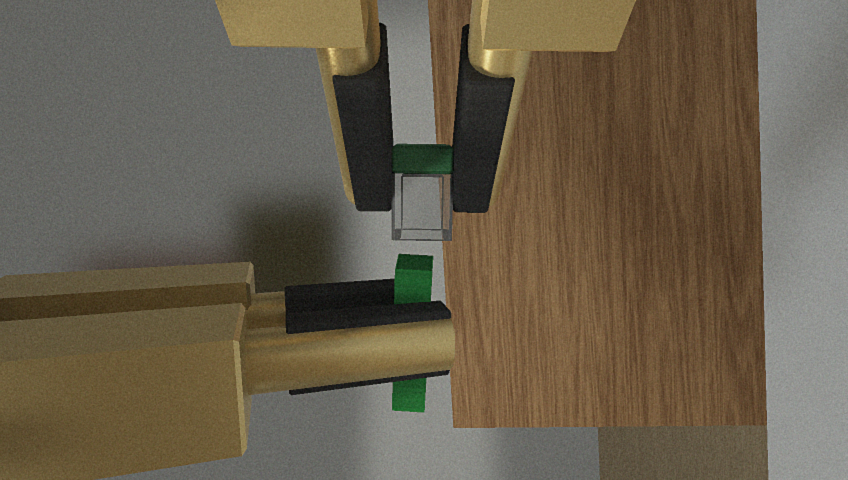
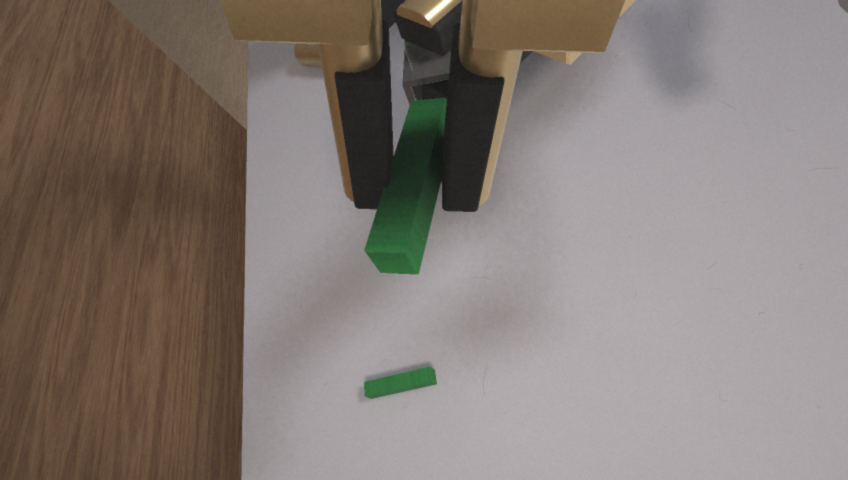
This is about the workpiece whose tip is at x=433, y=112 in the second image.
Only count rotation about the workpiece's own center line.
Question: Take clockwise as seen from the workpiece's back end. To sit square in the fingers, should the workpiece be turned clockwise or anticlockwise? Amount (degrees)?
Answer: 19° clockwise

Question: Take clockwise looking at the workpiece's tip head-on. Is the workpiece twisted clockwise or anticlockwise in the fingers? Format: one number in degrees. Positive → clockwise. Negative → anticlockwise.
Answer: 19

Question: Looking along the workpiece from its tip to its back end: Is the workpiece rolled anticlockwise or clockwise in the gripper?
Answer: clockwise
